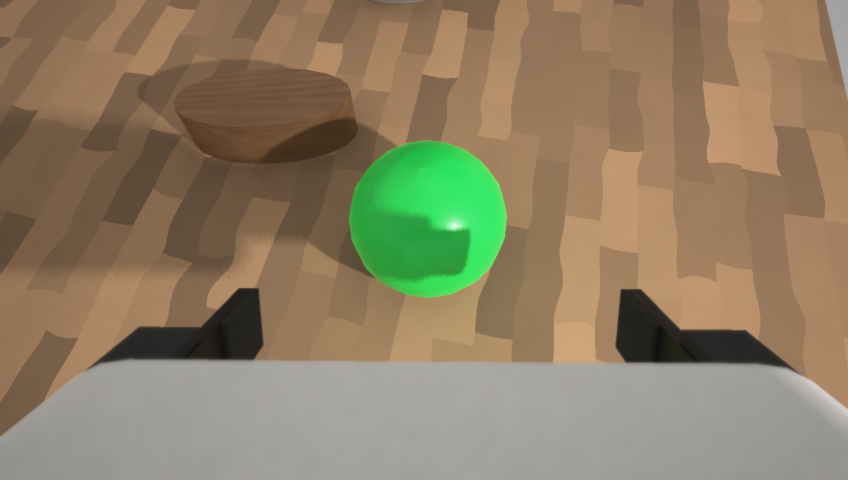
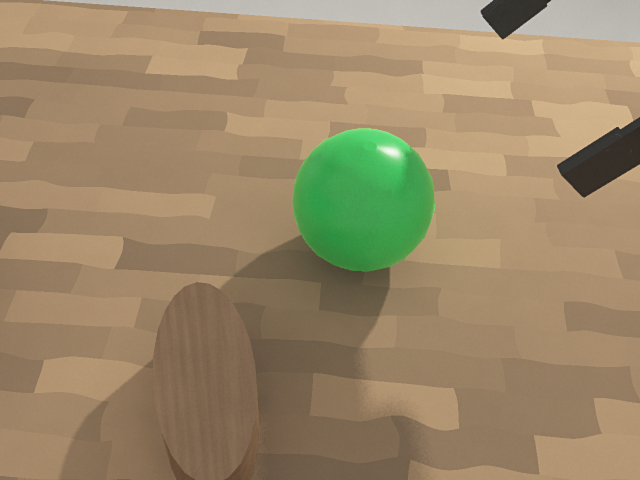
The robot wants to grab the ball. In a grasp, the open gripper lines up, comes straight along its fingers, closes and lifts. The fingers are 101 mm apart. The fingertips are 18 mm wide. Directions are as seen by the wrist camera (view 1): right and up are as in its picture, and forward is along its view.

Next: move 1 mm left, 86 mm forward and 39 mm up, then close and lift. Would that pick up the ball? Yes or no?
Yes

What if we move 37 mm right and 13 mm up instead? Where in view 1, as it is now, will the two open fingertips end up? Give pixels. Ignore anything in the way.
(392, 272) and (750, 273)

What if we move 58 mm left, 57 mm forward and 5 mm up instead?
(154, 282) and (415, 283)
